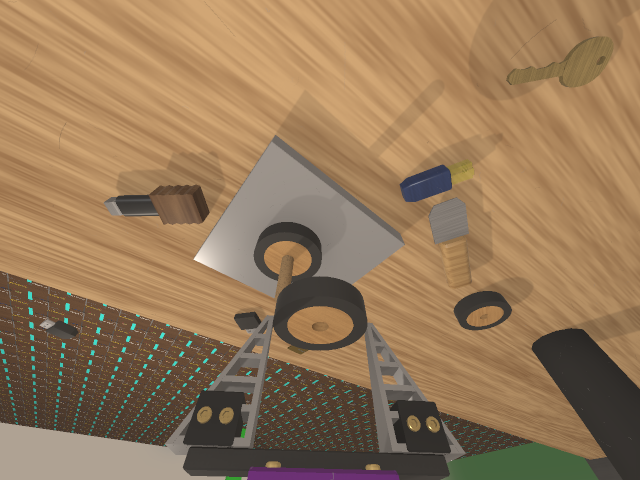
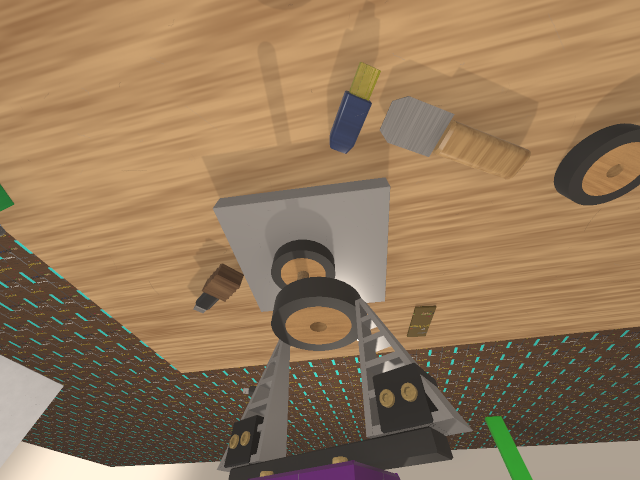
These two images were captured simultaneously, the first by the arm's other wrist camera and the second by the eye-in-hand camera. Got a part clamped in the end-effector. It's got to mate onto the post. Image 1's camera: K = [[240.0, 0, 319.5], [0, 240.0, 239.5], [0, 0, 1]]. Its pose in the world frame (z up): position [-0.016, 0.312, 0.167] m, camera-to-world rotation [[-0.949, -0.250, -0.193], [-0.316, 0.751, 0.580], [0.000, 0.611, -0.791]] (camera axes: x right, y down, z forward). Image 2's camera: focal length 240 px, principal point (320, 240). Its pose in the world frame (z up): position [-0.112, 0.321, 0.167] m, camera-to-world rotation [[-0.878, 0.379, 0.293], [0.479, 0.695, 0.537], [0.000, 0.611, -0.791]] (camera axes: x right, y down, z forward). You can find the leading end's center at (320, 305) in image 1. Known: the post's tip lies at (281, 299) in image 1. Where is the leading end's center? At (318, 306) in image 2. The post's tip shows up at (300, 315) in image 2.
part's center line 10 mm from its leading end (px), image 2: (318, 320)
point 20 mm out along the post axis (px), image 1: (277, 327)

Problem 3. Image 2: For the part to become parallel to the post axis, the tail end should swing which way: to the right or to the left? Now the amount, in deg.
0°
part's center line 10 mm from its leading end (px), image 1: (320, 320)
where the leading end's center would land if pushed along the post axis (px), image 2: (318, 294)
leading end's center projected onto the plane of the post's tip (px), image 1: (320, 293)

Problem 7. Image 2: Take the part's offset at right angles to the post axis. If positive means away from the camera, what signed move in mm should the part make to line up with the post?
+22.8 mm

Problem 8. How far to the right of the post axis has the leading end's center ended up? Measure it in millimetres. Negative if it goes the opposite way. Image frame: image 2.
11.5

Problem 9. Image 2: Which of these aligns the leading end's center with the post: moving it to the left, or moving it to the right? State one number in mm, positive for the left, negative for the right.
11.5
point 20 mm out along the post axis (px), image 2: (298, 342)

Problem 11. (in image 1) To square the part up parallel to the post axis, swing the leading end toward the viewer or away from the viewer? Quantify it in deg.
0°
